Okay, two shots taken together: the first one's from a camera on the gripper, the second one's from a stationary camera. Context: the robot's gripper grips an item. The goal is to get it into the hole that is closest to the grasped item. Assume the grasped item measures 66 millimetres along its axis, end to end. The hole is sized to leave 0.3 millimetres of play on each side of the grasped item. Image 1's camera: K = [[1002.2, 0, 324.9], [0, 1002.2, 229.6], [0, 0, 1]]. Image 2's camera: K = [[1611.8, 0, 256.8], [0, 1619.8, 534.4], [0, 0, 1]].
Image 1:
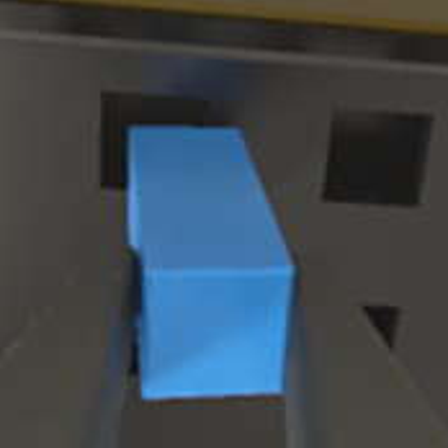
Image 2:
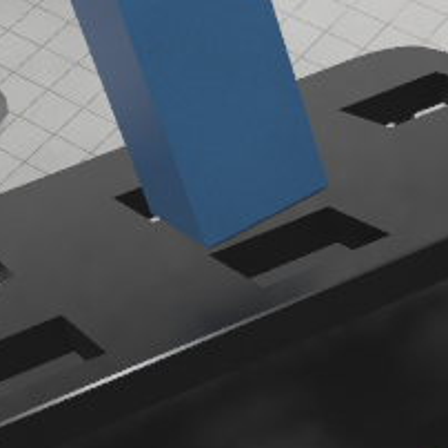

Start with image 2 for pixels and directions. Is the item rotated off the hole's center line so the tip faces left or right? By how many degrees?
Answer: right, 4°
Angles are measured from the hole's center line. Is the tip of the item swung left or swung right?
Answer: It's swung right.
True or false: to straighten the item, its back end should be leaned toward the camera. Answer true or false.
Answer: false
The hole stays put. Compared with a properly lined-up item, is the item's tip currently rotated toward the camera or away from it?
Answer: The tip is rotated 4° away from the camera.
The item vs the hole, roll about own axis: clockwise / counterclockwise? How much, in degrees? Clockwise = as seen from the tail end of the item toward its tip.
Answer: counterclockwise, 1°
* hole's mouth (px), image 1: [153, 144]
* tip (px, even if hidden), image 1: [182, 176]
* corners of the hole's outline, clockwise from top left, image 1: [100, 90], [209, 98], [203, 195], [98, 189]
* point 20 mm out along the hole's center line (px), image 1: [149, 183]
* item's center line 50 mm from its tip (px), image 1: [207, 287]
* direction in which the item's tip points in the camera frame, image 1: [-0.21, -0.41, 0.89]
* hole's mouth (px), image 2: [297, 244]
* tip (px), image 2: [239, 203]
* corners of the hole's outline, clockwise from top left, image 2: [208, 254], [328, 206], [391, 234], [263, 287]
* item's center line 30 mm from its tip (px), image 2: [176, 22]
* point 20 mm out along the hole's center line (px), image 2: [266, 124]
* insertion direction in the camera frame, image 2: [0.25, 0.84, 0.48]
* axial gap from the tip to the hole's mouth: 9 mm
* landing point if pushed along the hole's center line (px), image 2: [253, 255]
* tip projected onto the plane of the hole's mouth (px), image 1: [183, 160]
